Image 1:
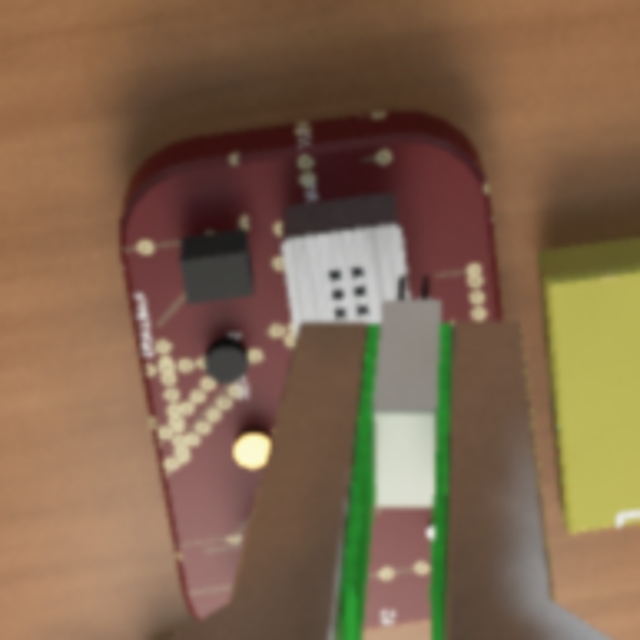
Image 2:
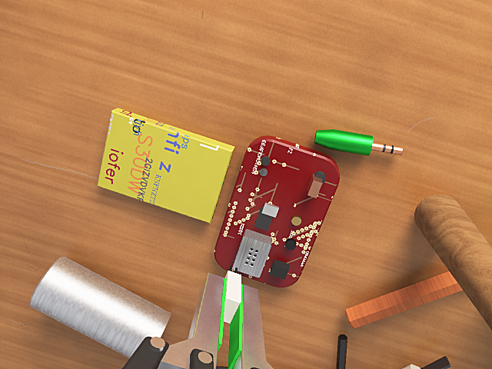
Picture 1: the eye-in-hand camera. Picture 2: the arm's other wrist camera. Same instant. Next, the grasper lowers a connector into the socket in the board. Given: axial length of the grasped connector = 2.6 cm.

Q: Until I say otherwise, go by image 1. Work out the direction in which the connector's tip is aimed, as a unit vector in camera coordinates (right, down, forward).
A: [0.00, -0.36, 0.93]
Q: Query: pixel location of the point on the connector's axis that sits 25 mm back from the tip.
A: [405, 454]
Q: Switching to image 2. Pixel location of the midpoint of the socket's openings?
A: [251, 257]
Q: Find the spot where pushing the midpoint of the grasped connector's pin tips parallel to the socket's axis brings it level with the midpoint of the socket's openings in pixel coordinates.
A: [234, 261]
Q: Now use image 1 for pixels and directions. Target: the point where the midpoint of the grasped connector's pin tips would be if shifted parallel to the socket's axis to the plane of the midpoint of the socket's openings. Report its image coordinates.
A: [406, 256]
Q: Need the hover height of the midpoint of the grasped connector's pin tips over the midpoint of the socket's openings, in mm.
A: 11.3 mm
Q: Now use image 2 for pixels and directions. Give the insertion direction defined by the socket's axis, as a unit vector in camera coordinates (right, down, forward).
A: [0.11, -0.34, 0.93]
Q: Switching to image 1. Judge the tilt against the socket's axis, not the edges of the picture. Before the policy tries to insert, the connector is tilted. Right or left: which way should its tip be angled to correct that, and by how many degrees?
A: Left, 6.7 degrees
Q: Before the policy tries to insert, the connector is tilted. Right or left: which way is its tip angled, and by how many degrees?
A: Right, 6.7 degrees
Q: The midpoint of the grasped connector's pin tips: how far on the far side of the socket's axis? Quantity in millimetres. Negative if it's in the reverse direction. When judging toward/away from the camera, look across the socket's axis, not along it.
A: -5.1
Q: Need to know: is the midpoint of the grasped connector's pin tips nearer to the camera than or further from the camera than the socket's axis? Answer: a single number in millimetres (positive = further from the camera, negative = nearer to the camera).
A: -5.1
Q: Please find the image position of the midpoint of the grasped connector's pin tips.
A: [414, 308]
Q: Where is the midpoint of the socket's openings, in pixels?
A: [350, 302]
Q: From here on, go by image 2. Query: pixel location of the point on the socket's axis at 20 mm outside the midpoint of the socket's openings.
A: [246, 280]
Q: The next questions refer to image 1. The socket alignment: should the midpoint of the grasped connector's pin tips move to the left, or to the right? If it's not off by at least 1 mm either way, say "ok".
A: Left
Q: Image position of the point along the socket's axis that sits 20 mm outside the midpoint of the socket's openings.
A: [359, 403]
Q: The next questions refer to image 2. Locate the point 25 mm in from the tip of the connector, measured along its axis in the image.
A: [228, 309]
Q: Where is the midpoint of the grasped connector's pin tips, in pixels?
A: [230, 274]
